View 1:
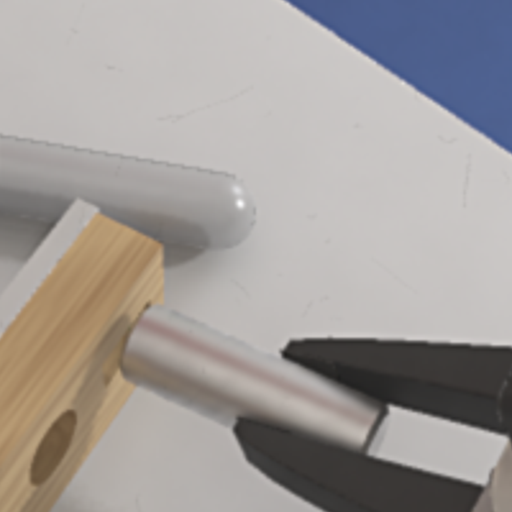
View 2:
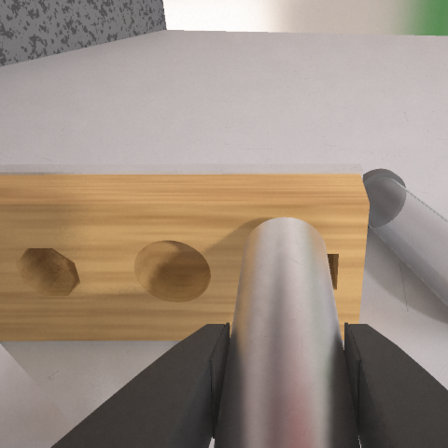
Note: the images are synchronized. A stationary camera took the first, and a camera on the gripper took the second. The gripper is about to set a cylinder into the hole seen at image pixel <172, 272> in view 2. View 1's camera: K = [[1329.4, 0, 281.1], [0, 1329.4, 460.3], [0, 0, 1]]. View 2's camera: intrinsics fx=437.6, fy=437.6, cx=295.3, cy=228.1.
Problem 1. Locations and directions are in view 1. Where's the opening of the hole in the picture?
[53, 448]
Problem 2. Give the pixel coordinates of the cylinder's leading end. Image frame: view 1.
[137, 340]
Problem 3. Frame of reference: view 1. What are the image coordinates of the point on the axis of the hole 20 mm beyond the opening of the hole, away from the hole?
[108, 476]
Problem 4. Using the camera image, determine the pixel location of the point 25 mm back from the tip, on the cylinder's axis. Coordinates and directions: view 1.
[207, 371]
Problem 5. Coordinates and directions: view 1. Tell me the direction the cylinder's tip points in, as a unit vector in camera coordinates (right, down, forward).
[-0.89, -0.41, 0.19]
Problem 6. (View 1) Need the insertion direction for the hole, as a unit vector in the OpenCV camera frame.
[-0.88, -0.45, 0.17]
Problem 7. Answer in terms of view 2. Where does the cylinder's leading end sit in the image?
[285, 250]
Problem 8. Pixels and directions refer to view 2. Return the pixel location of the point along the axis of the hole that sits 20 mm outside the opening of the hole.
[157, 310]
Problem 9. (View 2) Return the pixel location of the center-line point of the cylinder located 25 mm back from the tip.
[285, 298]
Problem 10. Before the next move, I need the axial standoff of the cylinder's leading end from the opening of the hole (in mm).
6.8 mm
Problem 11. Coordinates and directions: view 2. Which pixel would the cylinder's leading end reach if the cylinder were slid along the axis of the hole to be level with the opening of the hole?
[285, 239]
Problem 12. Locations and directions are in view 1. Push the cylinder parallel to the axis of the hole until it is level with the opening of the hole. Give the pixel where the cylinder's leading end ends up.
[118, 330]
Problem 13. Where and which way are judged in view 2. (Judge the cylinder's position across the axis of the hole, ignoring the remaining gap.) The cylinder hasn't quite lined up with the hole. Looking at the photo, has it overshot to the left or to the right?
It has overshot to the right.
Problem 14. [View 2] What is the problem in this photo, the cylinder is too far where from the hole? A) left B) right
B
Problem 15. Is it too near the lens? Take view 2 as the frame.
Yes
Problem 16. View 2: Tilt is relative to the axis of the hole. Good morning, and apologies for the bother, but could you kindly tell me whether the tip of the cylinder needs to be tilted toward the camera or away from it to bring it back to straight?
Toward
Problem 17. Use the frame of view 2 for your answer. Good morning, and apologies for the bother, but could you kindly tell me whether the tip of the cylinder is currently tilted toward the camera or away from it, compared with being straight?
Away
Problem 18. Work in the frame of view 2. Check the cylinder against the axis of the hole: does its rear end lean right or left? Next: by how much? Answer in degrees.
Right, 1°
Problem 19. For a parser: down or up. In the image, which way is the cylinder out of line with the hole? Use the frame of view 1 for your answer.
up
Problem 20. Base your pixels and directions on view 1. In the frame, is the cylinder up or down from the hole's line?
It's up from the line in the frame.
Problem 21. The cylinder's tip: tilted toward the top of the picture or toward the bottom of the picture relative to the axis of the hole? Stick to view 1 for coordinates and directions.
Down
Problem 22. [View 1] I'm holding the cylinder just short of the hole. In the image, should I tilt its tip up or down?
Up
